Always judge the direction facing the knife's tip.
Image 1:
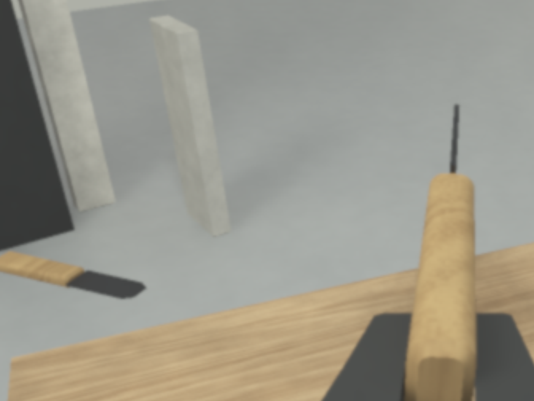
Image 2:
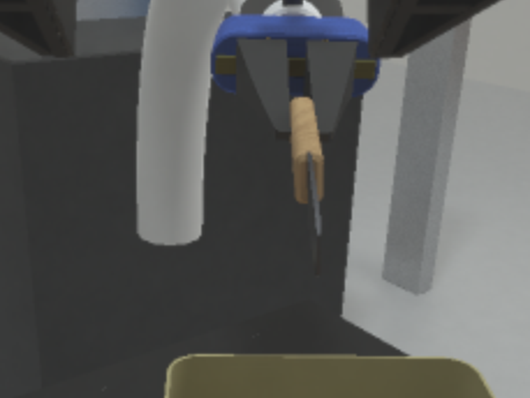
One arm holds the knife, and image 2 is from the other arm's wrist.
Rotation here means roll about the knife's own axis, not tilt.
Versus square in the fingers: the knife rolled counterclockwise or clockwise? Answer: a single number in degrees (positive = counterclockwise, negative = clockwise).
4
